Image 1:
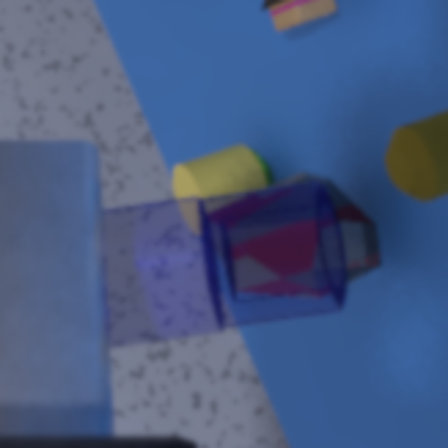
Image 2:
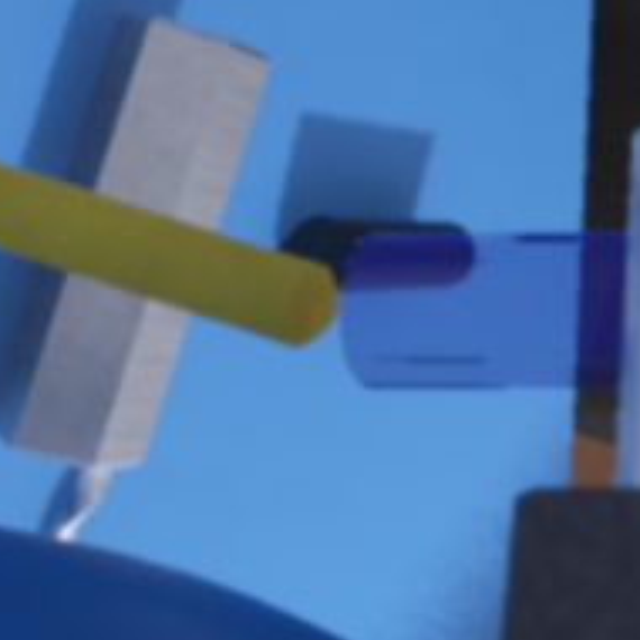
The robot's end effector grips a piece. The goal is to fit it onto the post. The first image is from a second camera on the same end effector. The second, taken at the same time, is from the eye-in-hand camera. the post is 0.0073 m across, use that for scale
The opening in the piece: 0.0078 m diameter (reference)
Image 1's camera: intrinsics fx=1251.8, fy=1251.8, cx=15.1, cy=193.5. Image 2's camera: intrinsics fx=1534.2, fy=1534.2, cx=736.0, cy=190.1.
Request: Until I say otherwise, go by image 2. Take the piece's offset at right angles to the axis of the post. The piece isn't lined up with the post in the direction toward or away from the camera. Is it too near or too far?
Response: Too near
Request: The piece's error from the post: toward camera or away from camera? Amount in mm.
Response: Toward camera, 6 mm.
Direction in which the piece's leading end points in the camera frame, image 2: [-0.99, 0.01, 0.15]
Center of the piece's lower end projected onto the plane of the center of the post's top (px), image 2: (295, 286)
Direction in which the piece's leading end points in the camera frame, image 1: [0.99, -0.15, -0.05]
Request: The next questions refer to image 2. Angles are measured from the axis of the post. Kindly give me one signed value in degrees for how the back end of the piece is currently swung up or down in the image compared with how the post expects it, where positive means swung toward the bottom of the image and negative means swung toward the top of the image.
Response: -17°
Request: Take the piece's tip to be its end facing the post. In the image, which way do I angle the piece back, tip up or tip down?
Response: Tip up
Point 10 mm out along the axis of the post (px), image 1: (299, 204)
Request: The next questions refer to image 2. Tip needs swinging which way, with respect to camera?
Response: Away from the camera.
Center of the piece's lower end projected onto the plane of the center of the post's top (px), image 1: (395, 222)
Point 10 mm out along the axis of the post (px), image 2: (429, 346)
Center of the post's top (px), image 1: (398, 169)
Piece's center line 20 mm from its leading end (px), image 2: (616, 311)
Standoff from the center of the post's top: 7 mm
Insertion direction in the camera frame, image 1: [0.93, -0.31, 0.20]
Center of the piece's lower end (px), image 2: (369, 310)
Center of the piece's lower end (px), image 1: (330, 245)
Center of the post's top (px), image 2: (324, 312)
